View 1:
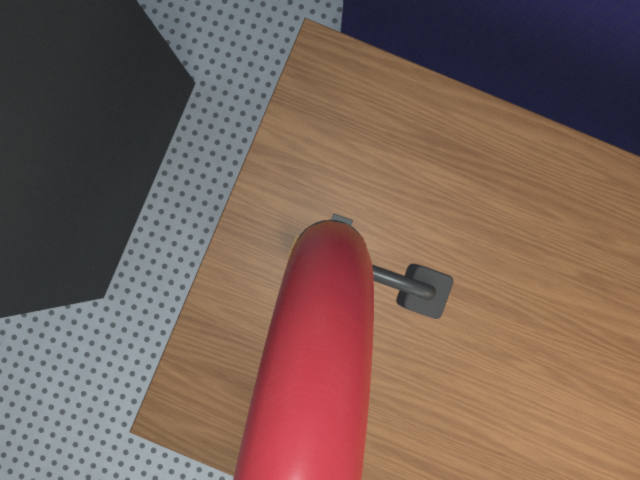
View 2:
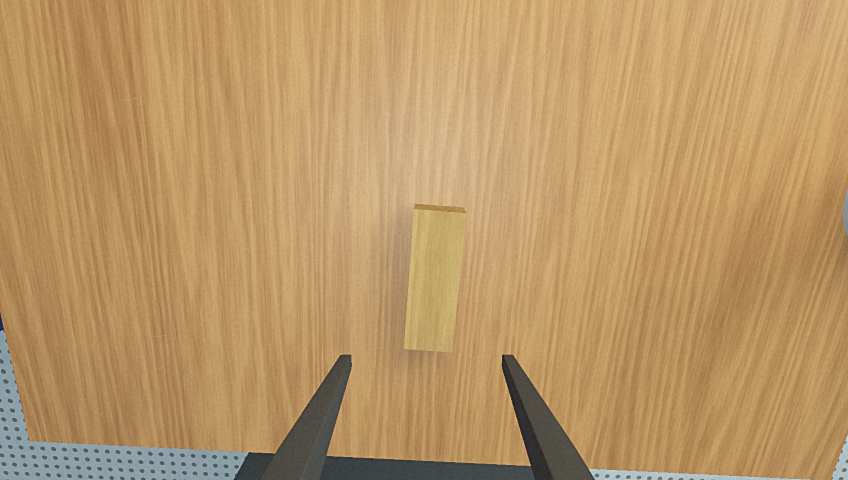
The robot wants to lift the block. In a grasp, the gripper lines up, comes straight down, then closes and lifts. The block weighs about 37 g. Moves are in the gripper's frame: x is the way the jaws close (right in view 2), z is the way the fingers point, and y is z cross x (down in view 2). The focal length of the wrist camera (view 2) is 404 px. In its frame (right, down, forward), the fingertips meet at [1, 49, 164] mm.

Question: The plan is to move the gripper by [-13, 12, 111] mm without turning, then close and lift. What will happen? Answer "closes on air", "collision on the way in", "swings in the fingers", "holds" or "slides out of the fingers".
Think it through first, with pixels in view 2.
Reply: Open fingertips: [362, 288] and [451, 288]
Their height above the table: 3 mm
Way in: a finger hits the block at [453, 301].
Answer: collision on the way in
